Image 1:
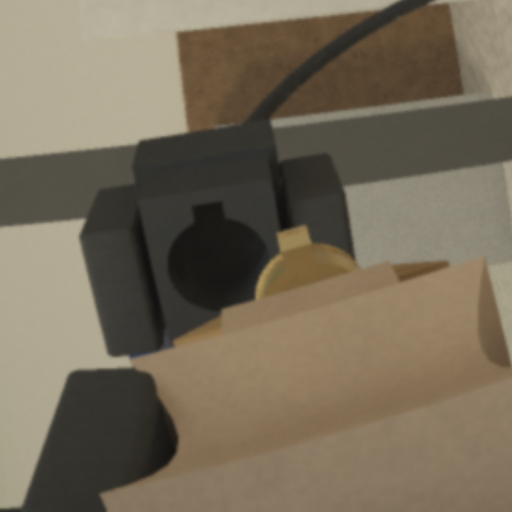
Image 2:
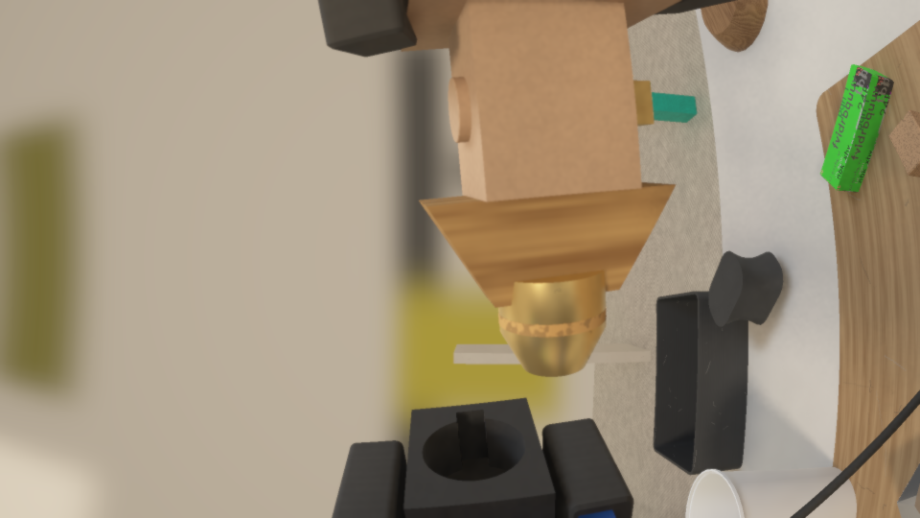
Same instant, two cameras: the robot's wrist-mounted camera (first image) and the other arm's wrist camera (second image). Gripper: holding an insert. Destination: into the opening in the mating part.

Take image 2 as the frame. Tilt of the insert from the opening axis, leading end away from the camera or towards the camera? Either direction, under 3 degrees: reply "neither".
Towards

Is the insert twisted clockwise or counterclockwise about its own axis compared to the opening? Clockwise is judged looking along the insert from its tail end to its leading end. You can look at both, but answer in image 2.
Counterclockwise

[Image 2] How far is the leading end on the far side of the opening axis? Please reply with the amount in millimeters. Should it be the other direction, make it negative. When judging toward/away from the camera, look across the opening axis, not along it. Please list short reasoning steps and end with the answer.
Image 2: leading end at [554, 363], opening at [473, 447]
Image 1: leading end at [308, 281], opening at [219, 265]
Let g be the gap along the axis, d the offset away from image 2's camera, and s the offset to the right in image 2
s ≈ 11.6 mm
In image 2 it looks 9.7 mm out along the axis: 0.79 g + 0.61 d - 0.06 s = 9.7
In image 1 it looks 2.2 mm out along the axis: 0.41 g - 0.91 d - 0.07 s = 2.2
Solving: g = 11.7 mm, d = 1.9 mm
Final answer: 1.9

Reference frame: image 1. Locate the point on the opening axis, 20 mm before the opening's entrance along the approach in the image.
[219, 331]

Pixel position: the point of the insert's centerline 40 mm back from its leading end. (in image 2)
[532, 51]

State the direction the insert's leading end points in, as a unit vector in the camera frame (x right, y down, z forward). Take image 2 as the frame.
[0.09, 0.98, 0.19]

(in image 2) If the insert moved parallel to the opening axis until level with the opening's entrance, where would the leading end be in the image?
[555, 433]

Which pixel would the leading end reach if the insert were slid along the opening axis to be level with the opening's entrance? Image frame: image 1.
[301, 246]
